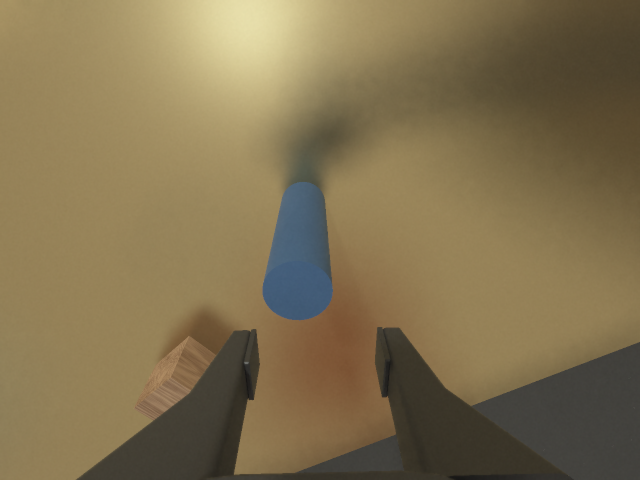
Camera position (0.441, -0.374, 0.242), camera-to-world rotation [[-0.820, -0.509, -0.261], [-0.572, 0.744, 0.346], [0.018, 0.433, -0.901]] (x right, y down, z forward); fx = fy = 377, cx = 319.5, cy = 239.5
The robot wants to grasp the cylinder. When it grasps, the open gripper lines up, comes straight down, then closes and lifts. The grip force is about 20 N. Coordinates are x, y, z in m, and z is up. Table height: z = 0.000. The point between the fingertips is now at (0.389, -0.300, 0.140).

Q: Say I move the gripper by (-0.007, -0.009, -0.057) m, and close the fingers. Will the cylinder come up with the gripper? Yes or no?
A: No

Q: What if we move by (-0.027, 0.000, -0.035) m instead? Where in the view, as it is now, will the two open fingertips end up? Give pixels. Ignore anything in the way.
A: (319, 320) and (410, 318)

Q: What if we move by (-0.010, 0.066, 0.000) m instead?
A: (196, 459) and (295, 457)
